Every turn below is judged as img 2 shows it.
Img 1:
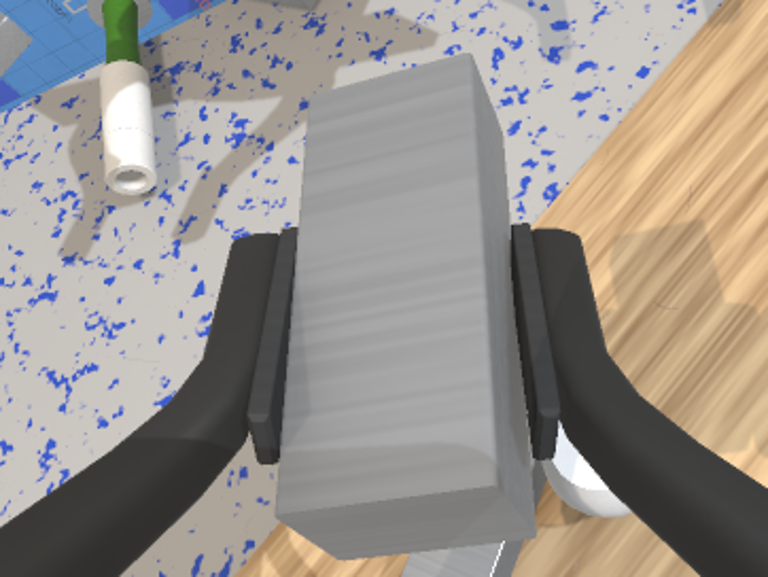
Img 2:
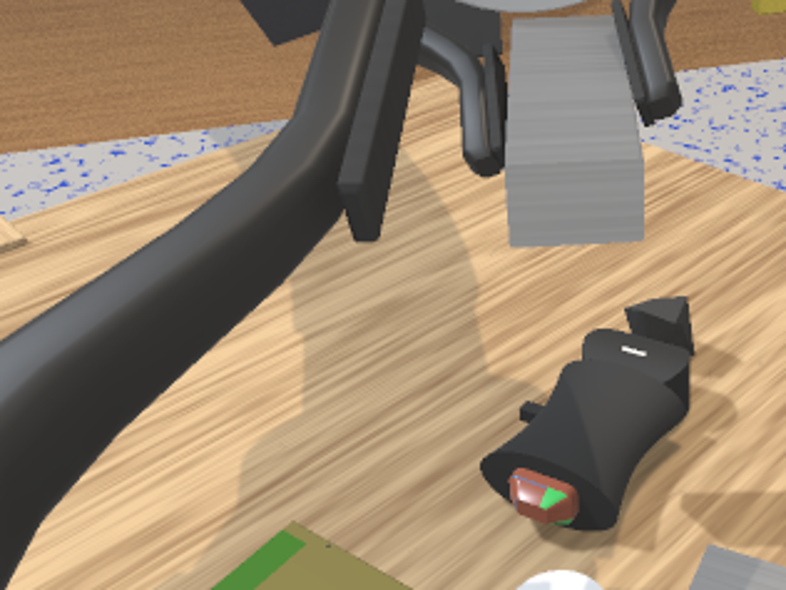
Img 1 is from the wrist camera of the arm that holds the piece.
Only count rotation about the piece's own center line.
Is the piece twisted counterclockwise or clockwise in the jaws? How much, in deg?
18.4 degrees clockwise

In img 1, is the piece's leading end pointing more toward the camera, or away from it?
Away
